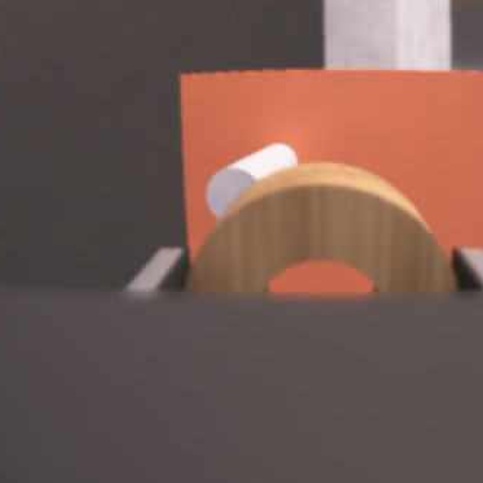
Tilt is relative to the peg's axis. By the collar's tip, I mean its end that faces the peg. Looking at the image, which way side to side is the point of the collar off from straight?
Left

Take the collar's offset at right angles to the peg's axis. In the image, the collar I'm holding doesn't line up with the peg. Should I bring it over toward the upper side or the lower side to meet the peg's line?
upper

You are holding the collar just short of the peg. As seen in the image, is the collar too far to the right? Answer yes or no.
Yes

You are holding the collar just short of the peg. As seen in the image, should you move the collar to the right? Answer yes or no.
No

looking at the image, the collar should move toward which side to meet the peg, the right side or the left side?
the left side

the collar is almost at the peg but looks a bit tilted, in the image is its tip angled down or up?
its tip is angled up.

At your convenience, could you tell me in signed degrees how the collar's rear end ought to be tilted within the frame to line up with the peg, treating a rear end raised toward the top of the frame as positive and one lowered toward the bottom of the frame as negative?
+3°

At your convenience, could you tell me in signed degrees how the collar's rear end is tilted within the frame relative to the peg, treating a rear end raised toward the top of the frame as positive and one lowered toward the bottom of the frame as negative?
-3°
